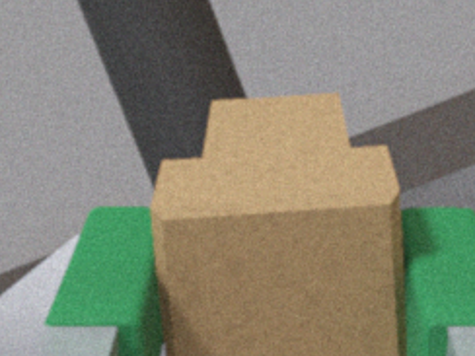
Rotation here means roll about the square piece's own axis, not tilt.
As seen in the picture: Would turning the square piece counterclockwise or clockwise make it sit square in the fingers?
clockwise
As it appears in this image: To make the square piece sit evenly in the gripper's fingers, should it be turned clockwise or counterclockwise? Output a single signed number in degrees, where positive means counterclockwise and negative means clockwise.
-4
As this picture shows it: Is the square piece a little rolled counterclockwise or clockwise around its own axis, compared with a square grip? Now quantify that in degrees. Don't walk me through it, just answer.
counterclockwise, 4°
